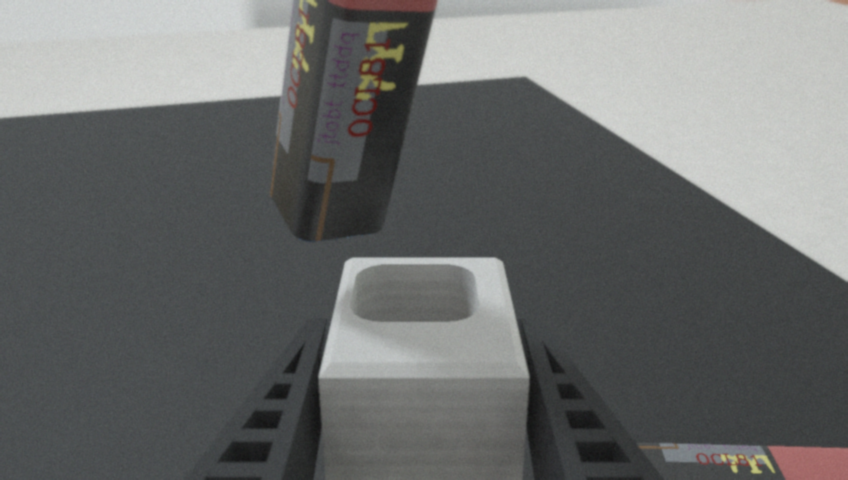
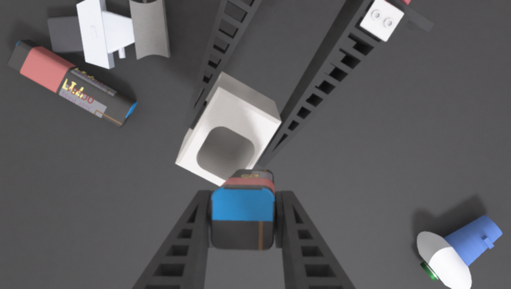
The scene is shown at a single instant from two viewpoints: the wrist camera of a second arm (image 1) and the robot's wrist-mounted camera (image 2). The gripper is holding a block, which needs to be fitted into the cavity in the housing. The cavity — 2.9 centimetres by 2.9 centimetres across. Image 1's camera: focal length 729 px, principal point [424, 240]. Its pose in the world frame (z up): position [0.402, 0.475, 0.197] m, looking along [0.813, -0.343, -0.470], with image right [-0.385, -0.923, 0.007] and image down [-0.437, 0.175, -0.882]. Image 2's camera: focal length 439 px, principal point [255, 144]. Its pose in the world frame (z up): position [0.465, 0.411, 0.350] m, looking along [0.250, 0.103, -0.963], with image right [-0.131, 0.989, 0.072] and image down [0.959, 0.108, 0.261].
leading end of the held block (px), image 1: [326, 209]
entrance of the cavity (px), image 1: [415, 290]
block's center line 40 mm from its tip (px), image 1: [355, 45]
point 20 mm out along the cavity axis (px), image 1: [414, 210]
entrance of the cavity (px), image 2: [225, 154]
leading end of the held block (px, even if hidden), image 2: [253, 189]
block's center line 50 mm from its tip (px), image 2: [248, 202]
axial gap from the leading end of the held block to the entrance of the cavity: 18.6 mm
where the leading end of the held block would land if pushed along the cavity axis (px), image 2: [252, 175]
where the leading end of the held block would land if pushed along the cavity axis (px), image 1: [330, 283]

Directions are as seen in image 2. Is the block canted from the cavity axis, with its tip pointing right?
yes

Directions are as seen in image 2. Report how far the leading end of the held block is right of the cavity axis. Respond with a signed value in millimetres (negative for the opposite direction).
+15.5

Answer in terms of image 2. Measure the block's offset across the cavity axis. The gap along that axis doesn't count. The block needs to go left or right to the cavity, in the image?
Left

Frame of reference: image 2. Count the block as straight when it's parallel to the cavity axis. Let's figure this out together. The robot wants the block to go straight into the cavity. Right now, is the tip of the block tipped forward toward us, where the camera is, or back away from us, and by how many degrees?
Back away from us, 18 degrees.

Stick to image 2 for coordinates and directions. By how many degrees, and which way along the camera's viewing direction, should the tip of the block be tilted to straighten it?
18° toward the camera

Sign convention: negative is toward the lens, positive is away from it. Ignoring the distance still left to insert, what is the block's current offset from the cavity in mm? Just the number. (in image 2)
13.4

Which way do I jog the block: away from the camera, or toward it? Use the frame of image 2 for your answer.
toward

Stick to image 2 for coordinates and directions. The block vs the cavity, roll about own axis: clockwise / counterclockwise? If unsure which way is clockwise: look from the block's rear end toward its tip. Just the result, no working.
counterclockwise

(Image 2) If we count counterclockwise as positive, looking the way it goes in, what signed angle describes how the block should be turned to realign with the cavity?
-30°

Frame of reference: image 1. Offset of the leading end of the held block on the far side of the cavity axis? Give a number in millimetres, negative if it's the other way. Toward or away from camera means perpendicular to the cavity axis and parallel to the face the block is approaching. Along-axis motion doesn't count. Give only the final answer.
+5.4

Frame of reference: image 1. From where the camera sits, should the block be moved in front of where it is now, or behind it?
in front

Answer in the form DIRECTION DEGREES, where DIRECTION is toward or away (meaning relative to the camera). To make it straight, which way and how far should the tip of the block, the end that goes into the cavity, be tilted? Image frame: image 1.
toward 15

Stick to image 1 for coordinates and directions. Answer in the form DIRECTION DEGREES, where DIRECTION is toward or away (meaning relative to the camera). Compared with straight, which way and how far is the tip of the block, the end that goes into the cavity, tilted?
away 15
